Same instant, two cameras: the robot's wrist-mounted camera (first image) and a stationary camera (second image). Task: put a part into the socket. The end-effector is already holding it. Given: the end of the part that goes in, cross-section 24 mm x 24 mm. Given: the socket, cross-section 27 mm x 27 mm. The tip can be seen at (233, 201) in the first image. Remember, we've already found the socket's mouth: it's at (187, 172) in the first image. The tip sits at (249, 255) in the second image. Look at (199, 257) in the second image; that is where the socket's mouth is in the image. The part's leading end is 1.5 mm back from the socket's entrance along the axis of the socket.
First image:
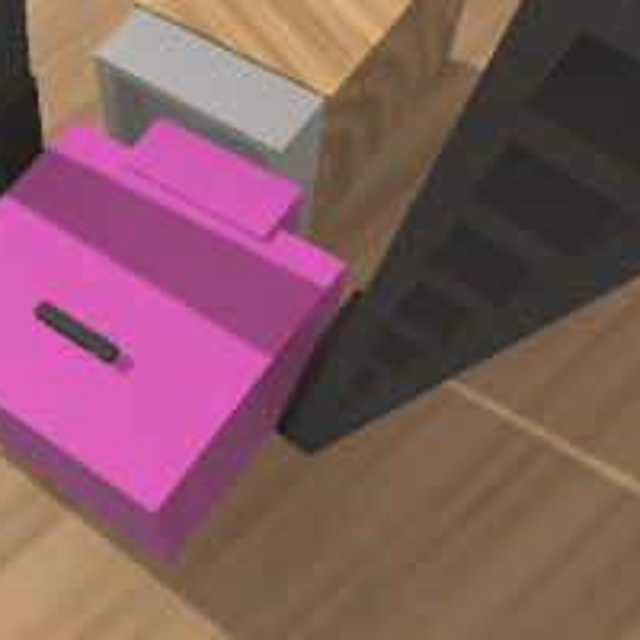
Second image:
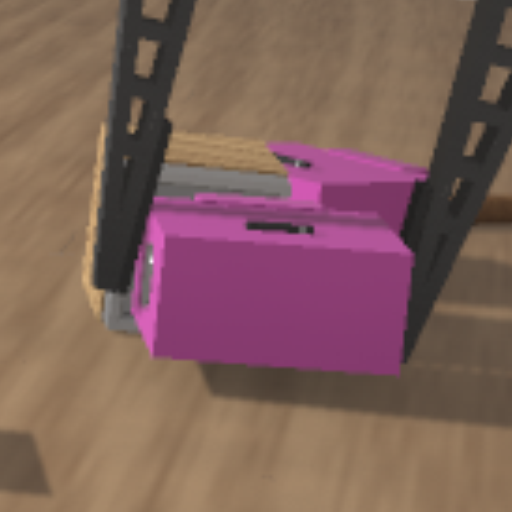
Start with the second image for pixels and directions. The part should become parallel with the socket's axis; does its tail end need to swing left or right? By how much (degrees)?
0°

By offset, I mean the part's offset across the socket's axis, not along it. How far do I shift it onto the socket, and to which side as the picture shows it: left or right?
9.7 mm to the left

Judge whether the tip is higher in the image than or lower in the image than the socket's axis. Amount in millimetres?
0.6 mm higher

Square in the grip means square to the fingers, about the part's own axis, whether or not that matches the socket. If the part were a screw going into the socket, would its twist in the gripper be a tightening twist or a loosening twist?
It would be a loosening twist of 9 degrees.

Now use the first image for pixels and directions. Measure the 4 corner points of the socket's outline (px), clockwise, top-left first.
(109, 74), (263, 155), (258, 261), (126, 186)

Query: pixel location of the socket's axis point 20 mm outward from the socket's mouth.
(107, 264)

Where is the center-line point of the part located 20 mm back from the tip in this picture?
(152, 298)

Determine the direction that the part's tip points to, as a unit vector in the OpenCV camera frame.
[0.61, -0.74, 0.27]

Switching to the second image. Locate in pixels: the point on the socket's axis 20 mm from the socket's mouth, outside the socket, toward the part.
(210, 276)

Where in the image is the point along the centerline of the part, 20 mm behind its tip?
(262, 275)

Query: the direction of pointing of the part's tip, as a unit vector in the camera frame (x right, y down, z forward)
[-0.03, -0.23, 0.97]

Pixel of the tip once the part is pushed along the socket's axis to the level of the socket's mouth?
(248, 254)

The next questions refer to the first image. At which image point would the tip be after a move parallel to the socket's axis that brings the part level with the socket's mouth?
(238, 194)
